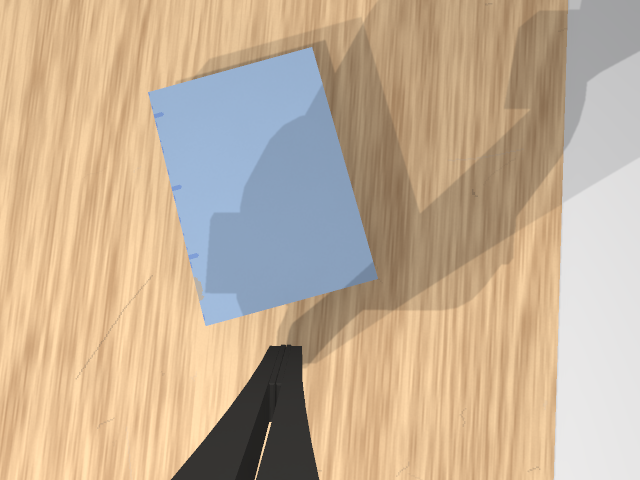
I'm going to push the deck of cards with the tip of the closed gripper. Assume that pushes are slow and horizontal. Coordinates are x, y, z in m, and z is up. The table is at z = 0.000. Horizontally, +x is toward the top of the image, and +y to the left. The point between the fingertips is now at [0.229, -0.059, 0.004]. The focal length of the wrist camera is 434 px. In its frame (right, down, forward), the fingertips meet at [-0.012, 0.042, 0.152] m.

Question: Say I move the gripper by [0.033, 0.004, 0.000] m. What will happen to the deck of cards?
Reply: It slides along with almost no turn.

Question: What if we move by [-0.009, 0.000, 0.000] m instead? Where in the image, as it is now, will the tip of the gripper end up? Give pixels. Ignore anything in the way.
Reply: [286, 387]
